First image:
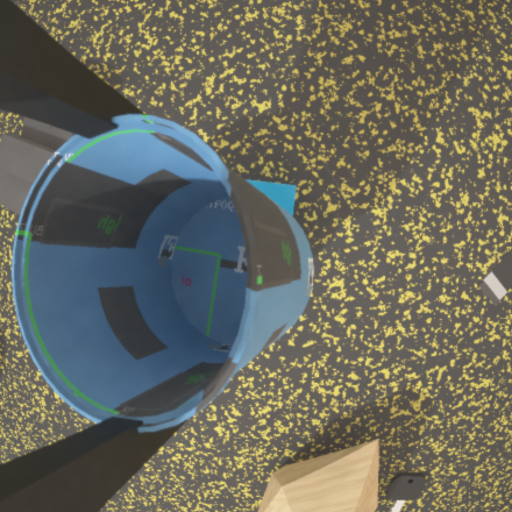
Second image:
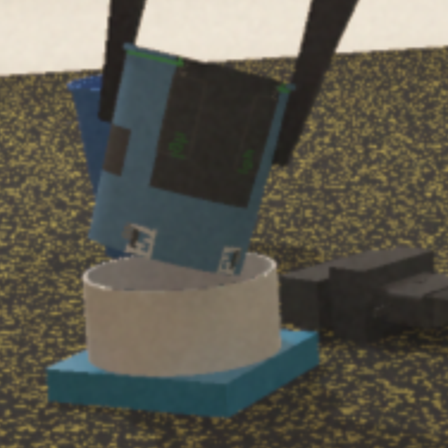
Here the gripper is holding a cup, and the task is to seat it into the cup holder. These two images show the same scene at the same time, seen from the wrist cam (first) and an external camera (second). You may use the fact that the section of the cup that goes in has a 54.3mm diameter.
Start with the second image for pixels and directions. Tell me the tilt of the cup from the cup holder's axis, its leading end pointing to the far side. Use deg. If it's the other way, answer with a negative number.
-6
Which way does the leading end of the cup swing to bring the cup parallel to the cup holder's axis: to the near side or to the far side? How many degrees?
far side, 6 degrees
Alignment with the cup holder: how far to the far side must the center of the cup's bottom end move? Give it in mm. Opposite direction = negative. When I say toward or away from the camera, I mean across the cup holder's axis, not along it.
20.0
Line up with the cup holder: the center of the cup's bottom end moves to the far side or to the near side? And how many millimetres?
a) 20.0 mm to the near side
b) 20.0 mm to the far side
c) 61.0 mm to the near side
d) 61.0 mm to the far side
b
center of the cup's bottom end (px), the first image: (236, 271)
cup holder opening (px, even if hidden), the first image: (188, 272)
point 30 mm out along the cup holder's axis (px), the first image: (161, 297)
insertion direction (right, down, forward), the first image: [0.14, -0.24, 0.96]
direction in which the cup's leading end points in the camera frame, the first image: [0.35, 0.00, 0.94]
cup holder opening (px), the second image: (179, 269)
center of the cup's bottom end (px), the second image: (164, 255)
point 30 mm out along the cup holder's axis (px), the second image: (174, 186)
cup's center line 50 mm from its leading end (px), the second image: (199, 114)
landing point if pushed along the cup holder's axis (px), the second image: (166, 282)
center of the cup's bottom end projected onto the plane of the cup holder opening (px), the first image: (241, 264)
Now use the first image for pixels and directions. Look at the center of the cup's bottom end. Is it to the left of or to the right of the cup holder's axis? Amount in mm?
right, 20.3 mm
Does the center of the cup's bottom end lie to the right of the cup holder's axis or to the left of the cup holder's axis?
right
